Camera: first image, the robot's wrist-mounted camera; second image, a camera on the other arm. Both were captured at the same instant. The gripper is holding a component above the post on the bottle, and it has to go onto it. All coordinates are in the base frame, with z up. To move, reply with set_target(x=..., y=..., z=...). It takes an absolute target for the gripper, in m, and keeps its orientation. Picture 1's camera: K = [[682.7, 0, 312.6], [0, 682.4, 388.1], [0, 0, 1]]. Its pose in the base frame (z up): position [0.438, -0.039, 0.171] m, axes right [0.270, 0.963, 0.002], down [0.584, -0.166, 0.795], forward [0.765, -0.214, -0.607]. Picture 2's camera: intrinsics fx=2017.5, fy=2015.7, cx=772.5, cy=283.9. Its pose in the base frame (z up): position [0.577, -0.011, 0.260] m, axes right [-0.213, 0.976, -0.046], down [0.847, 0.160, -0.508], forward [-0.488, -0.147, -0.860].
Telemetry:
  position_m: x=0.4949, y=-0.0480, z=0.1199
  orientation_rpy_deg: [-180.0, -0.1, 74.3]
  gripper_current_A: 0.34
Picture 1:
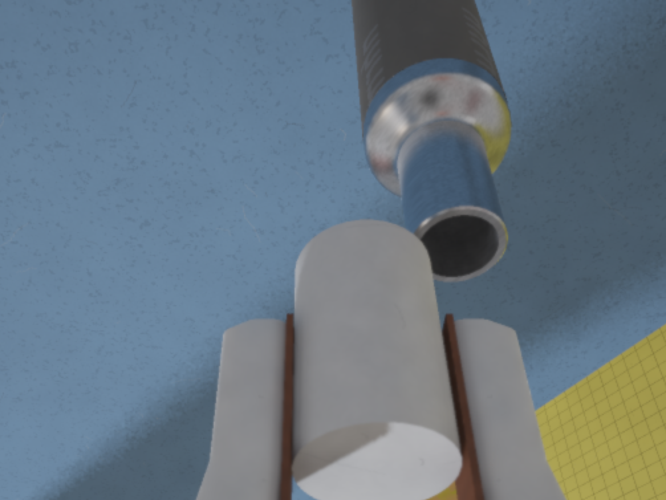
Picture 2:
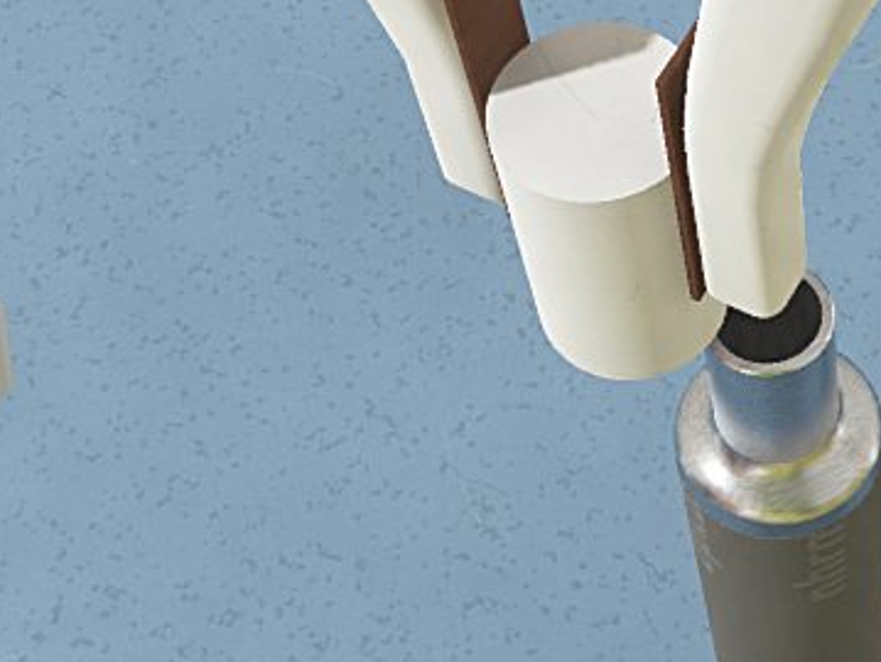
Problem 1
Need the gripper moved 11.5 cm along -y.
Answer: set_target(x=0.4949, y=-0.1630, z=0.1199)

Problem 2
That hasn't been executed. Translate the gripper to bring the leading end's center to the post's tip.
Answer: set_target(x=0.4943, y=-0.0363, z=0.1197)
